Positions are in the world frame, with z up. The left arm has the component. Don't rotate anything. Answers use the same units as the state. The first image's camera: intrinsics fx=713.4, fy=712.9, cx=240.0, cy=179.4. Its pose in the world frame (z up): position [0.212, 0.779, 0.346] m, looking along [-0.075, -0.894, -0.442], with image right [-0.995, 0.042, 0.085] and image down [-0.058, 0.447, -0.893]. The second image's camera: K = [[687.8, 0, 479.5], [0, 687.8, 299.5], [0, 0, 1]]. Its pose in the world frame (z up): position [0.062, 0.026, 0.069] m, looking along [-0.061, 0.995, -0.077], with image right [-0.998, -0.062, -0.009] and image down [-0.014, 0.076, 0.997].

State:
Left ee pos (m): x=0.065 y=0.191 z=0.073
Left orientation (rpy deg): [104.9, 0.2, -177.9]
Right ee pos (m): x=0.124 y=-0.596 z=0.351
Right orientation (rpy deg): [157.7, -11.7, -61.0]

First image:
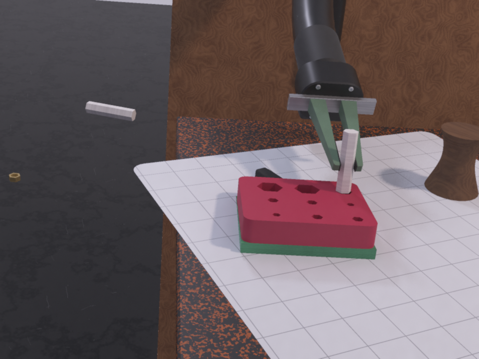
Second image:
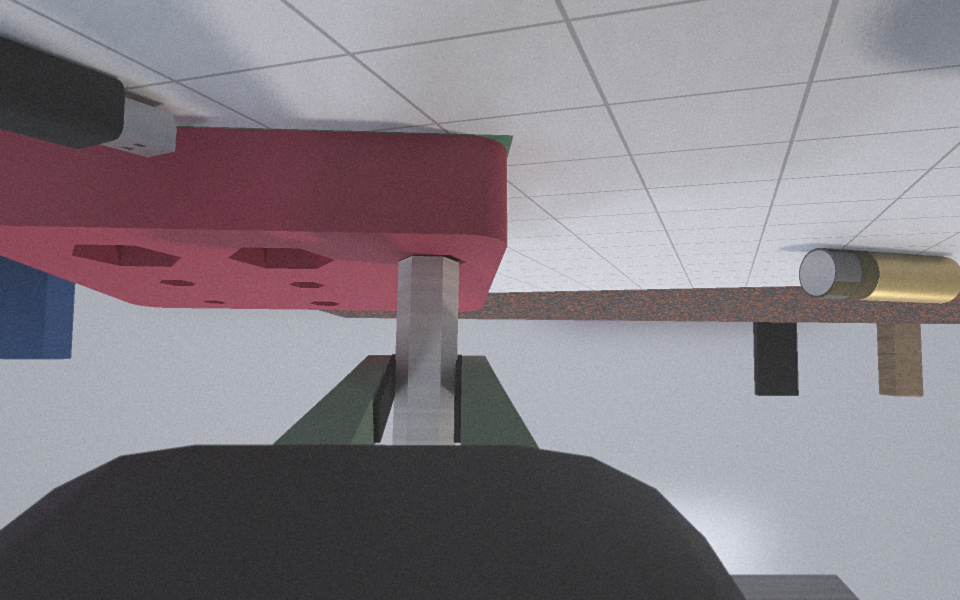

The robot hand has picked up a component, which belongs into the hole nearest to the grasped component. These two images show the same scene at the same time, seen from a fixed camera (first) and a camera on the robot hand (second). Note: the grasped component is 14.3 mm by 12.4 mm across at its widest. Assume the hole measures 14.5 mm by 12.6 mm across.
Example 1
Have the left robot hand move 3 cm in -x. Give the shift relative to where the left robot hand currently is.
x=-0.030 y=0.000 z=0.000
